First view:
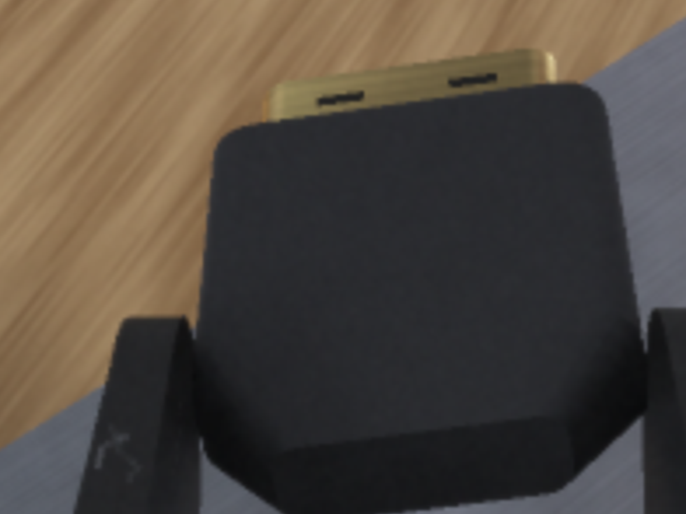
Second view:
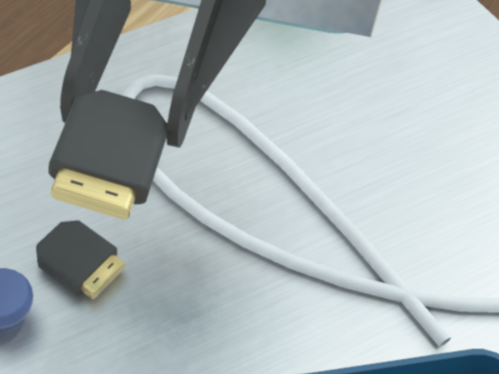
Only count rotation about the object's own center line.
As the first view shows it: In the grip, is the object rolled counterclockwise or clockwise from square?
counterclockwise
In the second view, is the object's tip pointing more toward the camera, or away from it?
toward
